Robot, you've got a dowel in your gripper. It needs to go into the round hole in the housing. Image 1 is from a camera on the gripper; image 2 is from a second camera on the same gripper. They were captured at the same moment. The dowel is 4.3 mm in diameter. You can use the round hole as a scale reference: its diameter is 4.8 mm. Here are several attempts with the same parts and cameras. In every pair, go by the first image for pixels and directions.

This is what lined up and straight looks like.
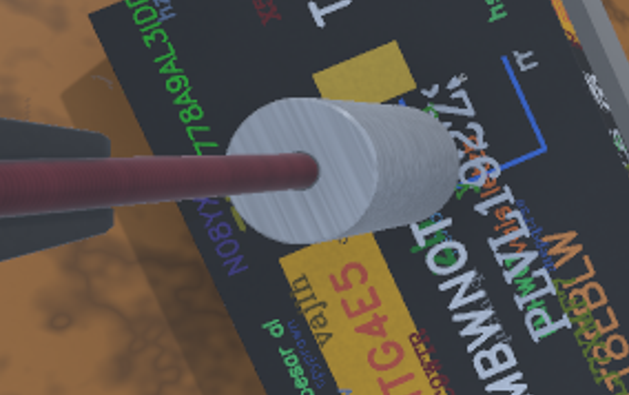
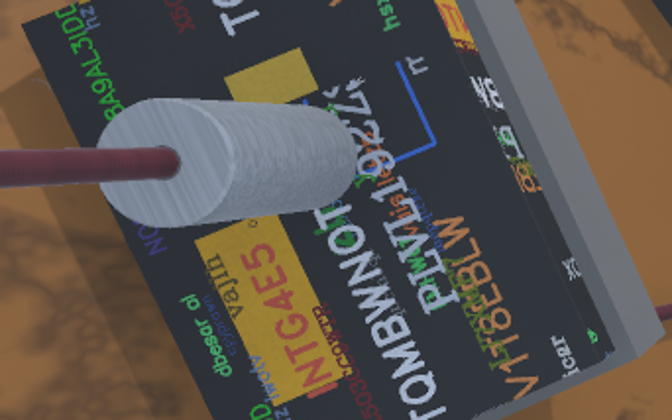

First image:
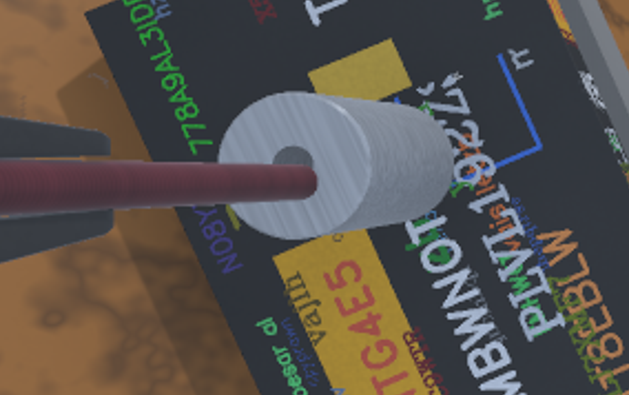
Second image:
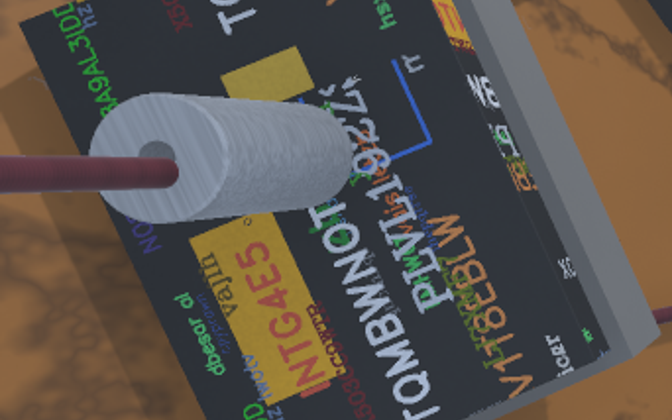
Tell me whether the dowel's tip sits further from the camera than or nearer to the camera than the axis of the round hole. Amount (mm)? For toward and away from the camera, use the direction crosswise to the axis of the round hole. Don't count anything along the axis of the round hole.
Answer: Nearer, 0.8 mm
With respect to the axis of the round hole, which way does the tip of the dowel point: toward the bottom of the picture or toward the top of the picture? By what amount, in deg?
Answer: Down, 1°
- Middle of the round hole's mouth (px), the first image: (293, 165)

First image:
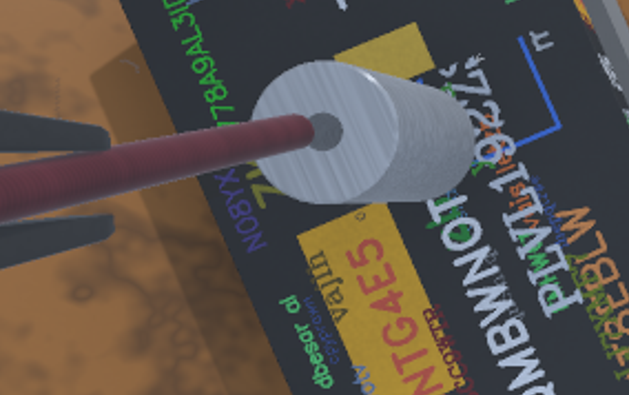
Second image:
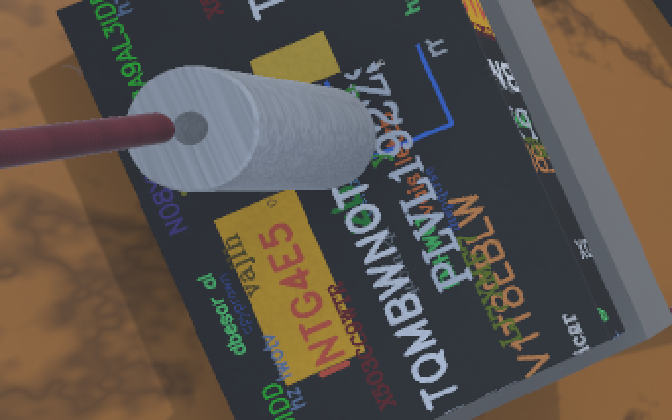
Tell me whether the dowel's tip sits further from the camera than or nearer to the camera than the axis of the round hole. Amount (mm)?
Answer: Further, 1.4 mm
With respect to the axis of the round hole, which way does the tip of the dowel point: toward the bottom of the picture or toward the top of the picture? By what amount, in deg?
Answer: Up, 11°
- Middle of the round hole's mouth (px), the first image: (322, 131)

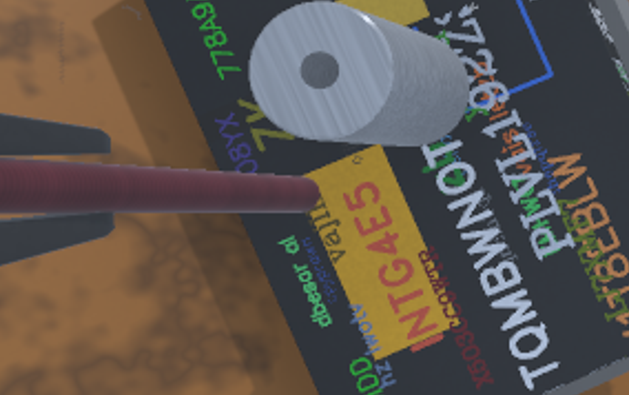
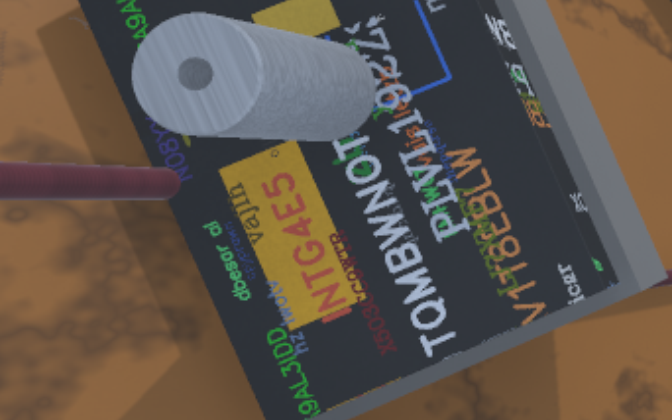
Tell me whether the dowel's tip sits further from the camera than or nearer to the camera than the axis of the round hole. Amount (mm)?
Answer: Nearer, 2.7 mm
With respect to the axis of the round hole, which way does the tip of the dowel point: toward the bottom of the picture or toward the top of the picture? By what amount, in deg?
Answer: Down, 2°
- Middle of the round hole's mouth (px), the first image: (319, 70)
